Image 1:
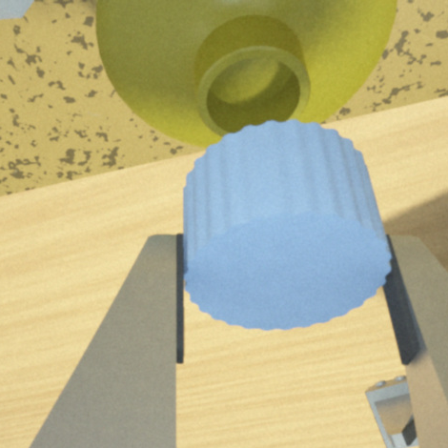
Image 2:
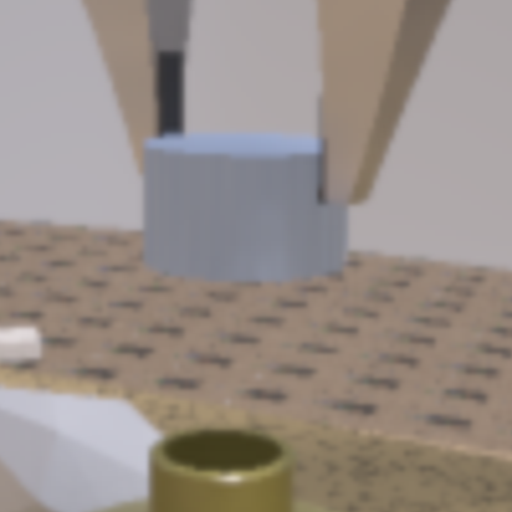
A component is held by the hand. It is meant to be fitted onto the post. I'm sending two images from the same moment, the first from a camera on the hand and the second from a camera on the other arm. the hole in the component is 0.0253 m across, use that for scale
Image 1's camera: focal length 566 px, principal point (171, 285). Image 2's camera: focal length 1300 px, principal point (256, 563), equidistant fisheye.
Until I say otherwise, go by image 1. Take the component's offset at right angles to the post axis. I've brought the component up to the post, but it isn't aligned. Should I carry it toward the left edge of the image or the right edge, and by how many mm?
The left edge, 1.1 mm
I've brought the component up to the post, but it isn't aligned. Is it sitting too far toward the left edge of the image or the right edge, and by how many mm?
The right edge, 1.1 mm
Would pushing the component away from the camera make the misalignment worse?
No
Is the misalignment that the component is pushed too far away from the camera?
No
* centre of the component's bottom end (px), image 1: (273, 192)
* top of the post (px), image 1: (253, 99)
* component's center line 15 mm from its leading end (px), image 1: (282, 262)
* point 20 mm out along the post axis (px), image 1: (263, 167)
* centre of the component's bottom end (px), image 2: (244, 261)
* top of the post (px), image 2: (222, 450)
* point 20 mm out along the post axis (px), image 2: (225, 328)
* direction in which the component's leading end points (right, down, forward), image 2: [-0.02, 0.91, 0.42]
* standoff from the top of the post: 30.2 mm
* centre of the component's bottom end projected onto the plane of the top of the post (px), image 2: (239, 444)
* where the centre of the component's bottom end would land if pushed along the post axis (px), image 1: (256, 83)
